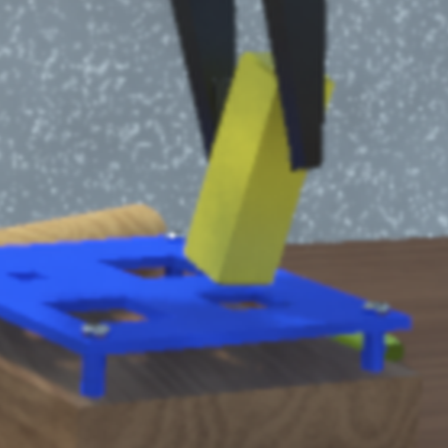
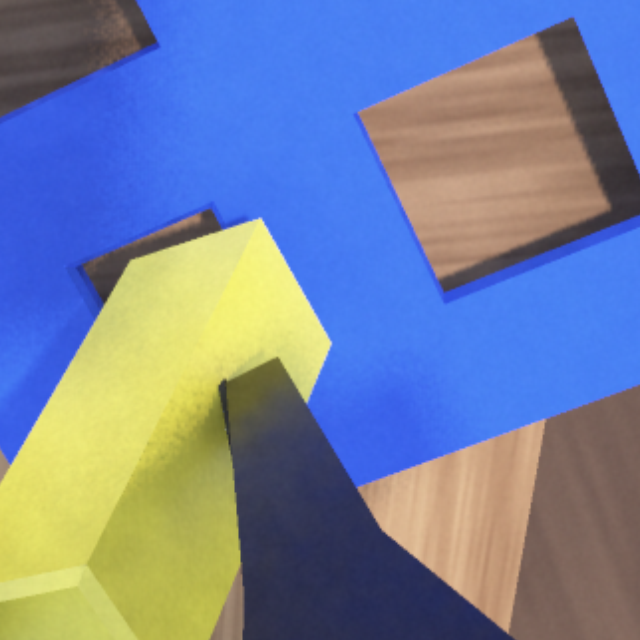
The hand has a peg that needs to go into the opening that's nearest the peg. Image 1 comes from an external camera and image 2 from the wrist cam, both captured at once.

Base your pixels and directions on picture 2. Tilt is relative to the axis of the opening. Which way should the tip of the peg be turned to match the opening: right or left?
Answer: Left
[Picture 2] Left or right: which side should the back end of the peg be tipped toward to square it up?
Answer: Right
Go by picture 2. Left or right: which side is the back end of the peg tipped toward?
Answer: Left
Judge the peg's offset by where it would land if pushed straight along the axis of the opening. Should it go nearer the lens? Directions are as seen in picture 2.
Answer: No
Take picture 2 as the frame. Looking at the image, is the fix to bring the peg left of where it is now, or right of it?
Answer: The fix is to bring it left.
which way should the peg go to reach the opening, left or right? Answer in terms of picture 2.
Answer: left
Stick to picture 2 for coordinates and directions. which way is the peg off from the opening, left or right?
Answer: right
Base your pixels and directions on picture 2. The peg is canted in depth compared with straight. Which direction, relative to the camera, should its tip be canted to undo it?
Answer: Away from the camera
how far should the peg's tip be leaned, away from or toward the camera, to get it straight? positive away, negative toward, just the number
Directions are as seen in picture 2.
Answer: +13°
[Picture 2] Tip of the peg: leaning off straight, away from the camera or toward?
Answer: Toward
